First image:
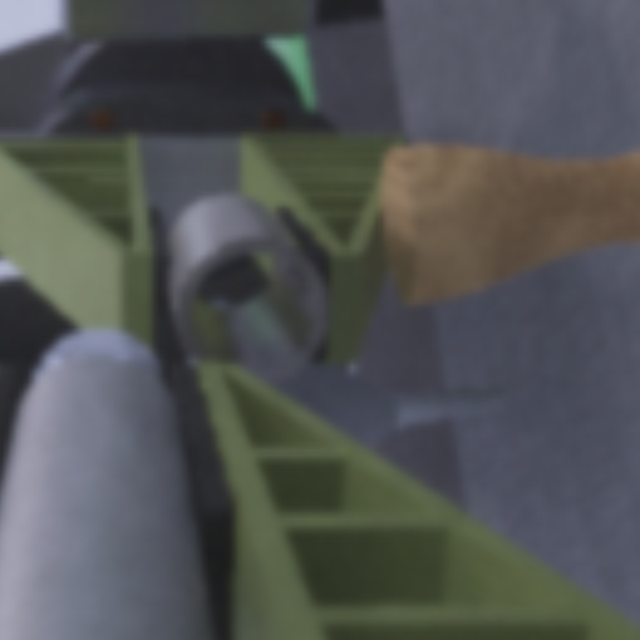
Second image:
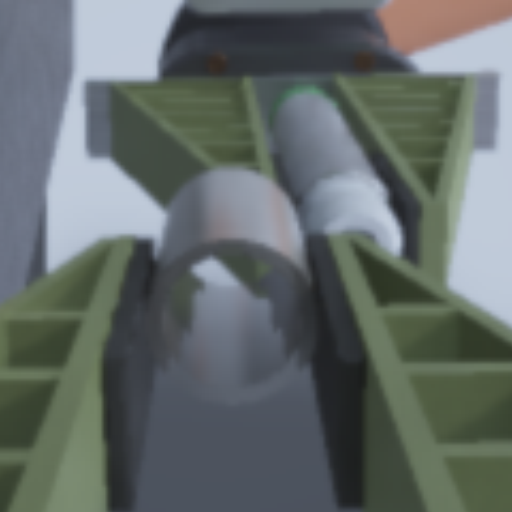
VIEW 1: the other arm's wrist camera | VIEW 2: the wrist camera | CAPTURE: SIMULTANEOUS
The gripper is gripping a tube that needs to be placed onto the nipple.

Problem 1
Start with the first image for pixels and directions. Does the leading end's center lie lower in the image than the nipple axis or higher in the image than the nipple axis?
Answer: higher

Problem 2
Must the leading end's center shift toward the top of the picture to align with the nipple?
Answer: no

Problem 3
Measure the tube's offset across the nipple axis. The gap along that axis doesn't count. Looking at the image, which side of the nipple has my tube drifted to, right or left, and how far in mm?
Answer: Right, 15.8 mm

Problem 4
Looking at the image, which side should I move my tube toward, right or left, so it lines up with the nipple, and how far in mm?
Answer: Left, 15.8 mm

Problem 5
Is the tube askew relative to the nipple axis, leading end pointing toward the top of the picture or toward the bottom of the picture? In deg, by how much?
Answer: 0 degrees
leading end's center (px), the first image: [253, 313]
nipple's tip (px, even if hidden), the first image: [100, 382]
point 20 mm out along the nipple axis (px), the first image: [102, 336]
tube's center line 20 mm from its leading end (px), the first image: [237, 278]
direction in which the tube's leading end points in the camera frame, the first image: [-0.01, 0.26, -0.96]
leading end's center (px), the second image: [230, 234]
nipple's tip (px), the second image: [355, 251]
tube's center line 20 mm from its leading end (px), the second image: [231, 280]
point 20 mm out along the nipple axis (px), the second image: [373, 297]
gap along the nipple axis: 9.4 mm
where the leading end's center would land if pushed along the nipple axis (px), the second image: [230, 216]
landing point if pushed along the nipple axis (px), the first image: [262, 333]
